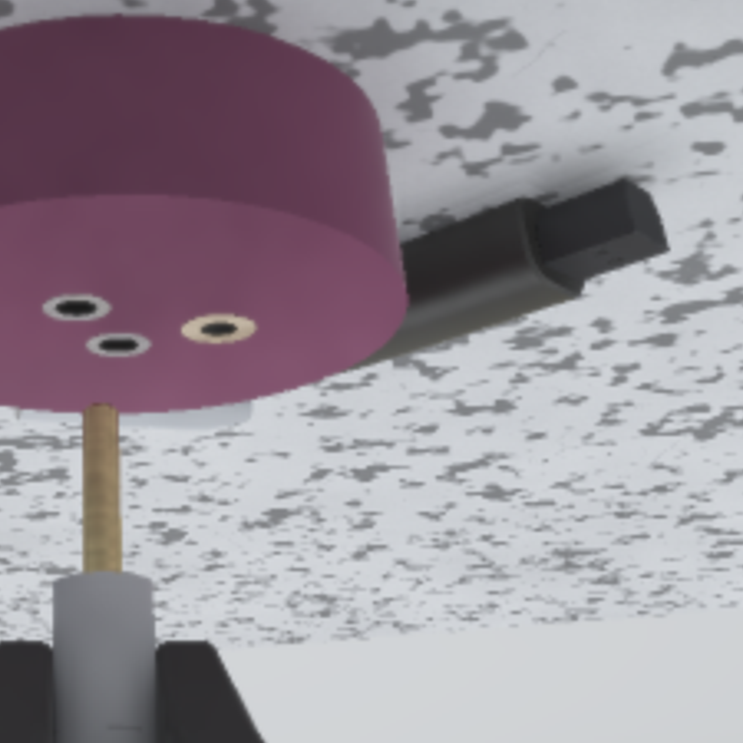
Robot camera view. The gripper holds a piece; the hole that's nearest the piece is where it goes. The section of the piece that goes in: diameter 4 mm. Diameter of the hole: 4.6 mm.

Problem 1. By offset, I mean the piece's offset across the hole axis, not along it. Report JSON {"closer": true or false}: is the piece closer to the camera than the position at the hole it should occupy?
{"closer": true}
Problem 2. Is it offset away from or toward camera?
Toward
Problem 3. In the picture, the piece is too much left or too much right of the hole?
Too much left
